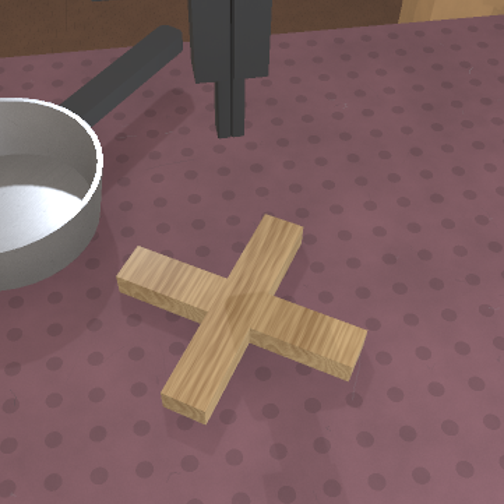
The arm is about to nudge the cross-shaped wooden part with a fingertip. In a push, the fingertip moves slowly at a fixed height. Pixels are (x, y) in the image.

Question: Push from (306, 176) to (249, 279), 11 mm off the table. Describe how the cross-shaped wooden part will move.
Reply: It slides along with almost no turn.
